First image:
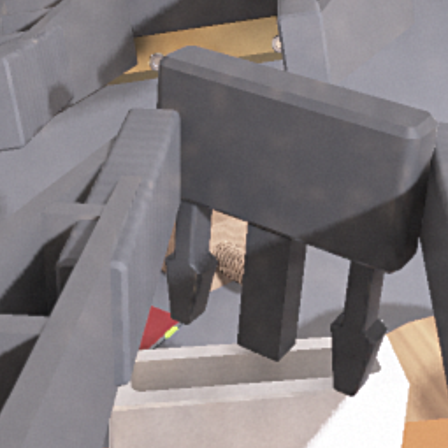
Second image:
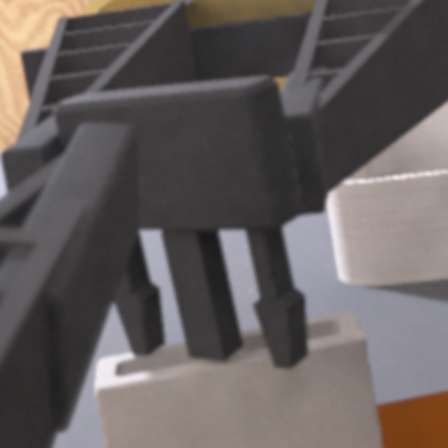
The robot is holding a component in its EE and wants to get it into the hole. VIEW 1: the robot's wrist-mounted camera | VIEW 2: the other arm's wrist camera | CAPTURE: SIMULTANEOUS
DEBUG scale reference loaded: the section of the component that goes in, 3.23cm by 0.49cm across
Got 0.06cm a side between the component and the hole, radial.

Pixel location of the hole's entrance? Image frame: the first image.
(256, 367)

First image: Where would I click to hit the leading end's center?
(266, 347)

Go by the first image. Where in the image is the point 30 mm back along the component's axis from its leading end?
(286, 149)

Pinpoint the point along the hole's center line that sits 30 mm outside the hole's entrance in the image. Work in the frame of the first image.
(266, 166)

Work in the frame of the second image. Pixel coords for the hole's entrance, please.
(228, 347)

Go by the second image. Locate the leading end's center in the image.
(217, 354)

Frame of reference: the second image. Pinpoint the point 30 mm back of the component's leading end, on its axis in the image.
(172, 153)

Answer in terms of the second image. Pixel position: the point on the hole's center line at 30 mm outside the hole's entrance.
(193, 148)

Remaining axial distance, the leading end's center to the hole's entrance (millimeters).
1 mm

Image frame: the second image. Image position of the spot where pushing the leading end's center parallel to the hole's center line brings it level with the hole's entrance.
(217, 358)

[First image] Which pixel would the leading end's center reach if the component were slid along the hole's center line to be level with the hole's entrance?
(265, 351)

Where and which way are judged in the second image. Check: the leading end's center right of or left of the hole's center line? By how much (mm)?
Left, 2 mm

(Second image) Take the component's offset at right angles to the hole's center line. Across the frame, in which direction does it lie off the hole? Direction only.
left

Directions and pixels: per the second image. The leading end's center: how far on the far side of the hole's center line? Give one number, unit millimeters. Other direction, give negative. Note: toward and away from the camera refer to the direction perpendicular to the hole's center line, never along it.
-3

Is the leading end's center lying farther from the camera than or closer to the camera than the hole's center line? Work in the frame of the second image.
Closer

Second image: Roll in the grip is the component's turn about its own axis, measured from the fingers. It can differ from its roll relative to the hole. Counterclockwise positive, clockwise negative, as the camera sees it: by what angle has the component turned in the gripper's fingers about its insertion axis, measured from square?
-27°

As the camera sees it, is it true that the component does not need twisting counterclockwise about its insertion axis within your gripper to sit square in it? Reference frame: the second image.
No

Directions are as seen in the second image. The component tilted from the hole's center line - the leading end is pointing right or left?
Right

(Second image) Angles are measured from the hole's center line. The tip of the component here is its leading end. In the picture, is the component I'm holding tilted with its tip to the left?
No

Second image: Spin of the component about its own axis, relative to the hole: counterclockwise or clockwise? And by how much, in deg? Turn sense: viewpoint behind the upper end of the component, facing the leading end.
Clockwise, 40 degrees
